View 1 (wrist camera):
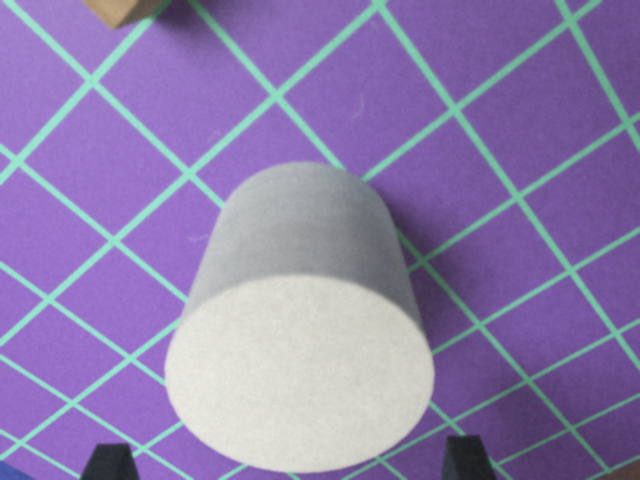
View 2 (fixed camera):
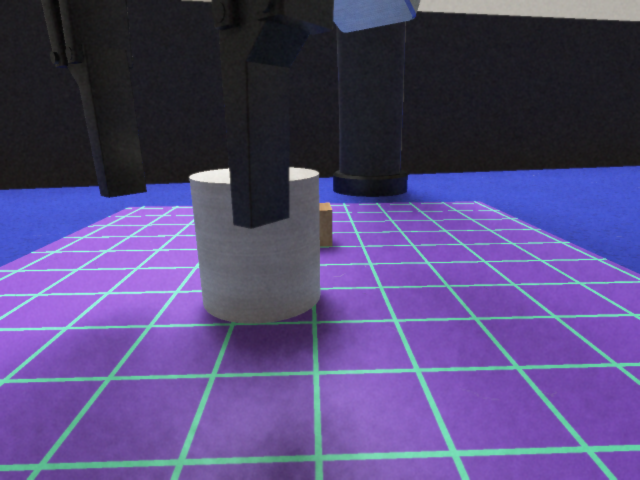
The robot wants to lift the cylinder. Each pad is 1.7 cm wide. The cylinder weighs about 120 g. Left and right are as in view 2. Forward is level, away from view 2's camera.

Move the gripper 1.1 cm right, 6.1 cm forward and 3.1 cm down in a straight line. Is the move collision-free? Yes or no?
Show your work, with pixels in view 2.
Path of the gripper's tip: [181, 205] to [245, 238]
Height above the table: 4.8 cm to 1.7 cm
After 2.2 cm, a finger hits the cylinder at [287, 228].
Answer: No
